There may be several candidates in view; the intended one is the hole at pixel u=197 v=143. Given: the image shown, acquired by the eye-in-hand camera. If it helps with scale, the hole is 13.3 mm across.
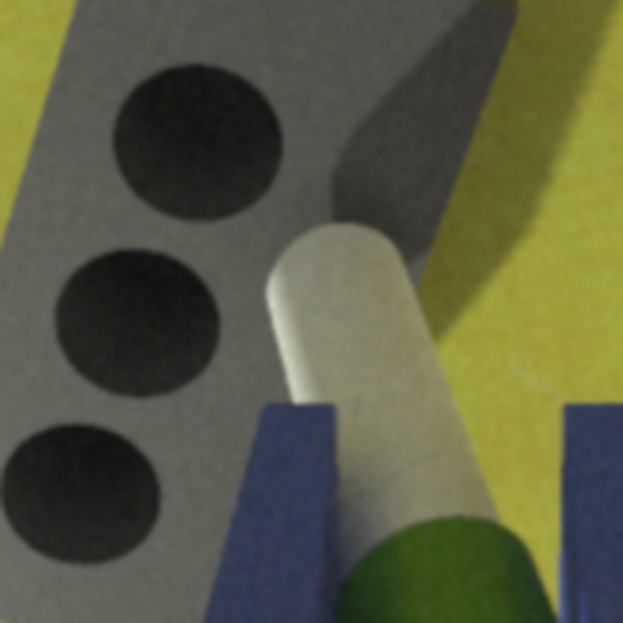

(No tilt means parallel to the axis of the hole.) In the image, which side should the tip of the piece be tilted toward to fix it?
Right
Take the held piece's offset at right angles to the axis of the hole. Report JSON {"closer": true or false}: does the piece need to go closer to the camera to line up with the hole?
{"closer": true}
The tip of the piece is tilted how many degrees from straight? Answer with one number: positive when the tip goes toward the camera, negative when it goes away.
+4.2°
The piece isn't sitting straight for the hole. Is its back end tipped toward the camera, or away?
Away
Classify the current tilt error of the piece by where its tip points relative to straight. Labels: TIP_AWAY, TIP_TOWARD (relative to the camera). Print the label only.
TIP_TOWARD
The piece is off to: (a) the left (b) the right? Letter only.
b
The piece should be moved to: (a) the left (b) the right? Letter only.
a
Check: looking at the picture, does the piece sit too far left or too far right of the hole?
Too far right
